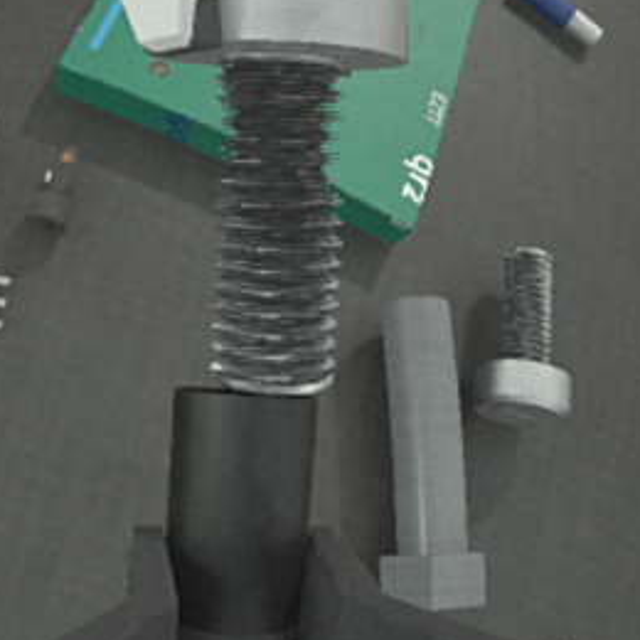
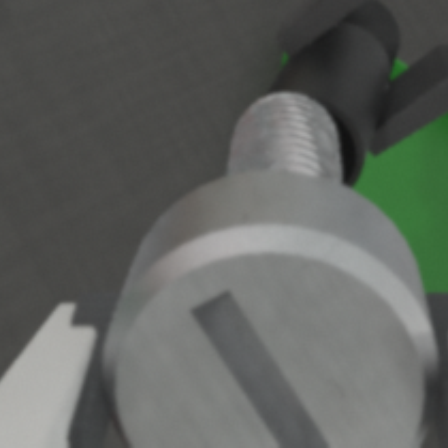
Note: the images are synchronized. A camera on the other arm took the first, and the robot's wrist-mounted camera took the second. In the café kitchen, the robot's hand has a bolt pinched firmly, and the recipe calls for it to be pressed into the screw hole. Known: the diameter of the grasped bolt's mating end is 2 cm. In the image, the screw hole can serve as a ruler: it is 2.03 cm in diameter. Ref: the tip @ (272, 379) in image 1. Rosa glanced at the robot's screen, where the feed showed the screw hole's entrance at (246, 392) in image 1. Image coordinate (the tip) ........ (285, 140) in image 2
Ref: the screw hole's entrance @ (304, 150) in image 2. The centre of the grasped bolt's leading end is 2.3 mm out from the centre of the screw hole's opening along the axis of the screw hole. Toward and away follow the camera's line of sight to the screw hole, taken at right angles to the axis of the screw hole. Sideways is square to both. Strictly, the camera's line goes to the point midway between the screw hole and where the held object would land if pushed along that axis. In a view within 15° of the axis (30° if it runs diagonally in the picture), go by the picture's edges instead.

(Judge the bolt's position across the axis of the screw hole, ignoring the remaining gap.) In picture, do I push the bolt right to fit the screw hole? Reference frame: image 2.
Yes
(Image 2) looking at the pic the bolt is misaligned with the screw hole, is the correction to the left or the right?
to the right
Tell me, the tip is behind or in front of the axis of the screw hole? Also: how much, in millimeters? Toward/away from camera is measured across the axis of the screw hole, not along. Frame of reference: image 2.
in front, 2 mm
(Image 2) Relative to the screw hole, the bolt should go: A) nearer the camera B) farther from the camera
B
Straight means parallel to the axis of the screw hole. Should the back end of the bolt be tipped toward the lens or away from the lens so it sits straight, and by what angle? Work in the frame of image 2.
Away from the lens, 10.5°
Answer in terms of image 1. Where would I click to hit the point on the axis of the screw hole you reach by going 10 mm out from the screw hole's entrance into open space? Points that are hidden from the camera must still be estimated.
(249, 329)
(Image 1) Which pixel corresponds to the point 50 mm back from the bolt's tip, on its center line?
(278, 59)
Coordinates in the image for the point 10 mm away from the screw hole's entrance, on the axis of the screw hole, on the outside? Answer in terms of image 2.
(291, 179)
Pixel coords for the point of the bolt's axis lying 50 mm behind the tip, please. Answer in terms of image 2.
(275, 305)
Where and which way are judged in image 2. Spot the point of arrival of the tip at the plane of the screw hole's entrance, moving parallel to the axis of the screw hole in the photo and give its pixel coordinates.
(288, 134)
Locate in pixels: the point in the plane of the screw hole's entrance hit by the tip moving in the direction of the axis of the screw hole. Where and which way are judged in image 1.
(271, 393)
